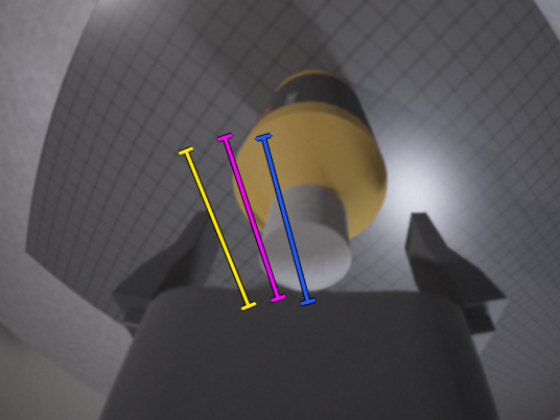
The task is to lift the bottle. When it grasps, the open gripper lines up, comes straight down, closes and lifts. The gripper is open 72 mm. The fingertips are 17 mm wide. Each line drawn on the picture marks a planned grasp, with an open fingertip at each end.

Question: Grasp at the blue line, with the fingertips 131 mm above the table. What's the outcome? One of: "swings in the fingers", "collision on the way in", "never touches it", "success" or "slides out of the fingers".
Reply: success
